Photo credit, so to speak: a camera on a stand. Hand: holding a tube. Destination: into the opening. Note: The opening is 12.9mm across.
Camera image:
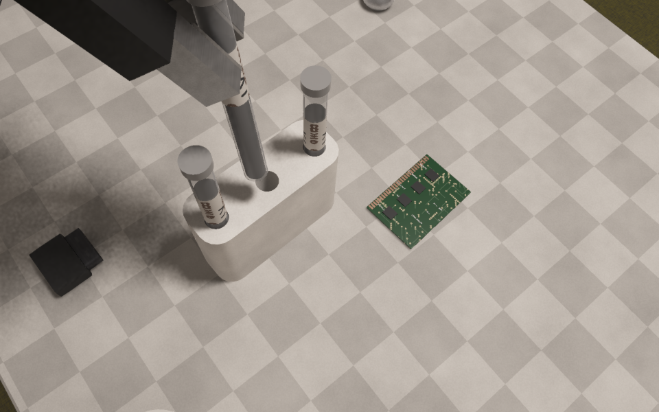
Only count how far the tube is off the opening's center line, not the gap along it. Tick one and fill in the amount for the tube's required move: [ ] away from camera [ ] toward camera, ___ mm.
Away from camera, 6.3 mm

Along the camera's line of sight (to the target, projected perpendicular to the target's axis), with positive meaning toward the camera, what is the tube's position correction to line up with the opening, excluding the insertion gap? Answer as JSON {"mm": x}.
{"mm": -6.3}

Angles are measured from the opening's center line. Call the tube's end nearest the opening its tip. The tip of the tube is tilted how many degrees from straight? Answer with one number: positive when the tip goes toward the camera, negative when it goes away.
+8°

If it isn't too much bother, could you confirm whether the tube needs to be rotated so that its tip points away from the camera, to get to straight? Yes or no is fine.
Yes

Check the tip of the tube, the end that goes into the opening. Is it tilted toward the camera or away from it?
Toward the camera

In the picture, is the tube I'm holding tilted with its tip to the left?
No

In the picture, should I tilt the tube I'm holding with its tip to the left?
Yes

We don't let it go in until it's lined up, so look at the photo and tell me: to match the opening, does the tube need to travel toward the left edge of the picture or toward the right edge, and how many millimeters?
Toward the right edge, 4.9 mm
